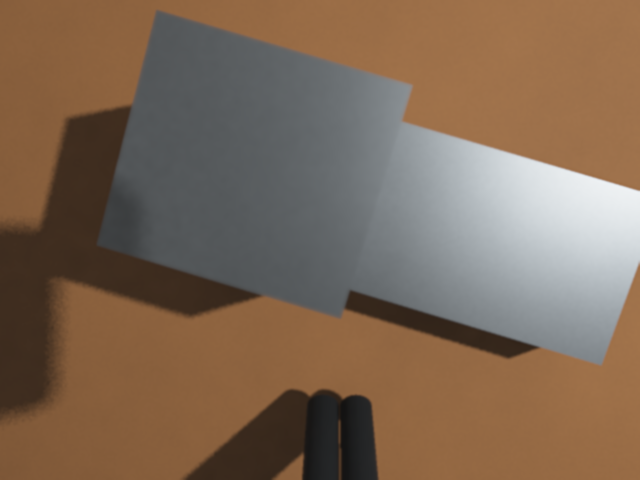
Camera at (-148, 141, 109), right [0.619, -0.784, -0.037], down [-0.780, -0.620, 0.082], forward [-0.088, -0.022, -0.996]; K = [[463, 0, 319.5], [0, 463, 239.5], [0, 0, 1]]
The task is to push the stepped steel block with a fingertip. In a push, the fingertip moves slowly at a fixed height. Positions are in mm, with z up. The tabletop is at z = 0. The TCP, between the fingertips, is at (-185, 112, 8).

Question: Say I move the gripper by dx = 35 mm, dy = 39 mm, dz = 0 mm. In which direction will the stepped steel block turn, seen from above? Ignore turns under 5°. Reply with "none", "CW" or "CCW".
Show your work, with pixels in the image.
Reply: The push goes from (339, 408) to (302, 179).
In the image, it goes mostly up.
The center of mass is at (356, 201).
The push's line passes left of the center of mass.
Pushing up, left of the center of mass, turns it clockwise.
Answer: CW
